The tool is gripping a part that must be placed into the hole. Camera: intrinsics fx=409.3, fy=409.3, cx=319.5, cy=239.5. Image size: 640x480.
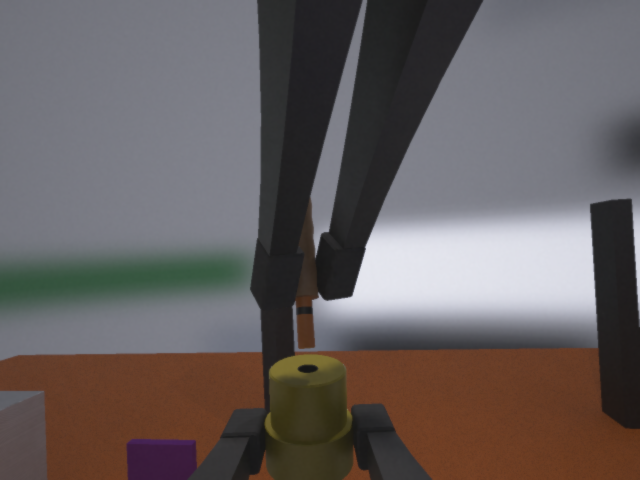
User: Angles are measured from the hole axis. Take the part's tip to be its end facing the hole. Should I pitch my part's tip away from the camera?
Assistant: Yes.
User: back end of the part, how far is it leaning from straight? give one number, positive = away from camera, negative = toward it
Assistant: +25°
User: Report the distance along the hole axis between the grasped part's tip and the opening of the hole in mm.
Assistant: 5.9 mm
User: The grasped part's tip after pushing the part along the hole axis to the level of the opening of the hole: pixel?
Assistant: [307, 371]
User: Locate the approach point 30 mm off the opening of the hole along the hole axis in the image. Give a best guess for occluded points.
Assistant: [305, 247]
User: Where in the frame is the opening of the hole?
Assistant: [307, 368]
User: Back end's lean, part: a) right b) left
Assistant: b
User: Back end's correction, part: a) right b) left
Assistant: a
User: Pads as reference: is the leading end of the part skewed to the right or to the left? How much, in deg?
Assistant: Left, 9°
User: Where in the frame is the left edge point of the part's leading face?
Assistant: [298, 348]
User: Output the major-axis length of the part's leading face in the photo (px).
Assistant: 17 px
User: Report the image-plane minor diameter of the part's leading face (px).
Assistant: 1 px
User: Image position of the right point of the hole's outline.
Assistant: [317, 368]
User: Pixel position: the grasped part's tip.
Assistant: [306, 347]
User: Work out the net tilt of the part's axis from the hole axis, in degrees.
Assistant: 25°
